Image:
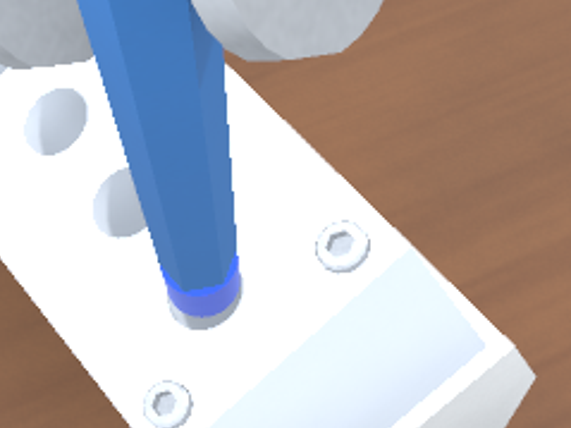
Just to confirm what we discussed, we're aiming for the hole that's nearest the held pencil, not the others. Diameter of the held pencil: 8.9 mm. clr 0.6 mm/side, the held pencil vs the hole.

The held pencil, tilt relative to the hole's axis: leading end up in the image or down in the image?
up

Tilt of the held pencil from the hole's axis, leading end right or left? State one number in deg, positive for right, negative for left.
-19

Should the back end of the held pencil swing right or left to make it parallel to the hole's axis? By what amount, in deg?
19° left
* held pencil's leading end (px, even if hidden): (203, 283)
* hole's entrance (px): (202, 290)
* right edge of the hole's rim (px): (241, 282)
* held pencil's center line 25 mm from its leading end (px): (192, 229)
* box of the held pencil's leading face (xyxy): [174, 256, 231, 311]
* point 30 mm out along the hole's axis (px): (97, 206)
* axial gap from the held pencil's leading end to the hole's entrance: 3.9 mm
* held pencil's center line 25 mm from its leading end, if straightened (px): (115, 212)
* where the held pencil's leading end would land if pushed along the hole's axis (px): (215, 293)
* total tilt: 21°
